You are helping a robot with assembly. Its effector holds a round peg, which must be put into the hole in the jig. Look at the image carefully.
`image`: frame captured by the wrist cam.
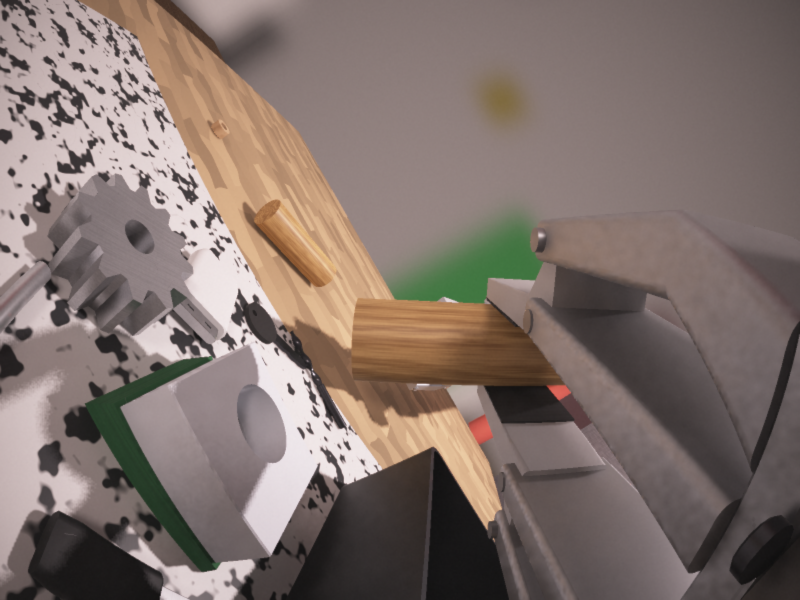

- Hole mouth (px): (263, 423)
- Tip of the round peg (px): (356, 339)
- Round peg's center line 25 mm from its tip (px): (440, 343)
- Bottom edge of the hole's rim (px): (279, 460)
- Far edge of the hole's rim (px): (280, 414)
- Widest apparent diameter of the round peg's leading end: 83 px
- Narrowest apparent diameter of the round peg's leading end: 9 px
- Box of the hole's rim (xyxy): [237, 384, 286, 462]
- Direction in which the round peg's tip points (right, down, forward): [-1.00, -0.05, 0.00]

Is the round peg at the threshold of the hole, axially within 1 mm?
No
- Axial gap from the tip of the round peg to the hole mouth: 35 mm
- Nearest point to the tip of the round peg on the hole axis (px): (366, 386)
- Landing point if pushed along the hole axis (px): (262, 377)

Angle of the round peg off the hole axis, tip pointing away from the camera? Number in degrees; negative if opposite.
-9

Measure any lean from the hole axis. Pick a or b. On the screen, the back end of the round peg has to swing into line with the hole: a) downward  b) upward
b

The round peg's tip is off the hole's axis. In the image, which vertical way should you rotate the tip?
Down

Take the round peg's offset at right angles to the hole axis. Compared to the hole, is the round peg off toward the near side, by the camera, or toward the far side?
Toward the far side, 10 mm.

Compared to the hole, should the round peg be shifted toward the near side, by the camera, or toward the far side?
Toward the near side, 10 mm.
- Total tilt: 26 degrees
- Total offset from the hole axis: 17 mm
